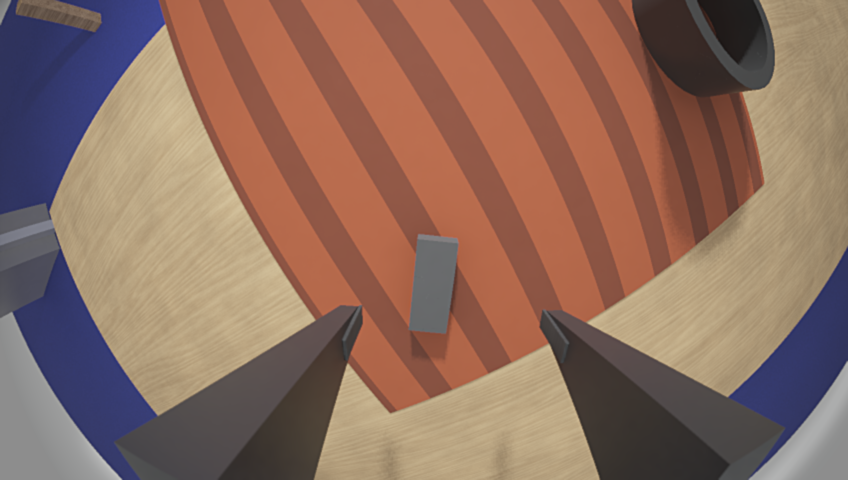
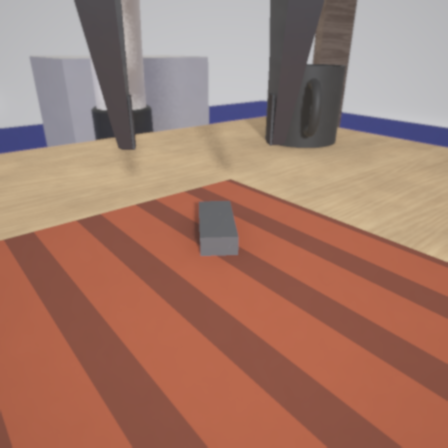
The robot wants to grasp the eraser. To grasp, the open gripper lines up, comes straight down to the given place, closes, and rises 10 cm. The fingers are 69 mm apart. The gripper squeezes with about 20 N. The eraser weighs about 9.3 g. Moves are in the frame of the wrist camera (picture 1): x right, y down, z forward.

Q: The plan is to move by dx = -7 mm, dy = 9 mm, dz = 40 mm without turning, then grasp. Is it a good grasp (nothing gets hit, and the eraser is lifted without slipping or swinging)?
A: No.

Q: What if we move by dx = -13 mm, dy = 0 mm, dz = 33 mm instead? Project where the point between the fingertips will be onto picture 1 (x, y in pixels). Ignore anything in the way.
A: (421, 301)

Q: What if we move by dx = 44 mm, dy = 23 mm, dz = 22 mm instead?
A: (540, 350)

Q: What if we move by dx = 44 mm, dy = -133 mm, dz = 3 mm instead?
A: (540, 23)

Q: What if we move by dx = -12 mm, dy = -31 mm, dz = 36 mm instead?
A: (422, 237)
